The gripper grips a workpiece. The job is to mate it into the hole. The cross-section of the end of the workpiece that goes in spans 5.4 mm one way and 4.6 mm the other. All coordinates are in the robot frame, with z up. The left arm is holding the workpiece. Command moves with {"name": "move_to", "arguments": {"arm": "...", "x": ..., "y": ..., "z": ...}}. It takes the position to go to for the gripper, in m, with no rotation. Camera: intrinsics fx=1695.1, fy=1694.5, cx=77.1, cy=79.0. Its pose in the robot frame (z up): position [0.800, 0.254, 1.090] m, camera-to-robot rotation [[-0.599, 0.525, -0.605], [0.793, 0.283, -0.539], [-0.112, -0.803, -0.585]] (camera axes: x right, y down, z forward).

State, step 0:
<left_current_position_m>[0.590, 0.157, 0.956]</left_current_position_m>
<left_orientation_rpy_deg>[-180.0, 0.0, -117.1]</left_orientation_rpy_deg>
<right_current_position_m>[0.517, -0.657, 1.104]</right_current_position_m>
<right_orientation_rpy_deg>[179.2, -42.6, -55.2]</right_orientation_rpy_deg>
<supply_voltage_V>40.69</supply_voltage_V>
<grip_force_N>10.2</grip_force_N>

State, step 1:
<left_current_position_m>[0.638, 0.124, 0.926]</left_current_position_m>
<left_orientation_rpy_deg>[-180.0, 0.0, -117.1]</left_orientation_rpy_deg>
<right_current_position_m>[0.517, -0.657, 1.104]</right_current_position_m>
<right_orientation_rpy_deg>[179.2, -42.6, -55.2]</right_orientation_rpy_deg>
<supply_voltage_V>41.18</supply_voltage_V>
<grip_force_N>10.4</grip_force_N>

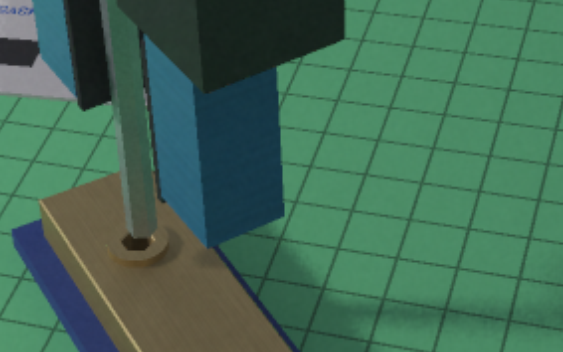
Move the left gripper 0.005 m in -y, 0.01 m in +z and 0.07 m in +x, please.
{"name": "move_to", "arguments": {"arm": "left", "x": 0.708, "y": 0.119, "z": 0.936}}
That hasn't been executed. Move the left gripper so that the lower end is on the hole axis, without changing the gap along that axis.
{"name": "move_to", "arguments": {"arm": "left", "x": 0.636, "y": 0.121, "z": 0.926}}
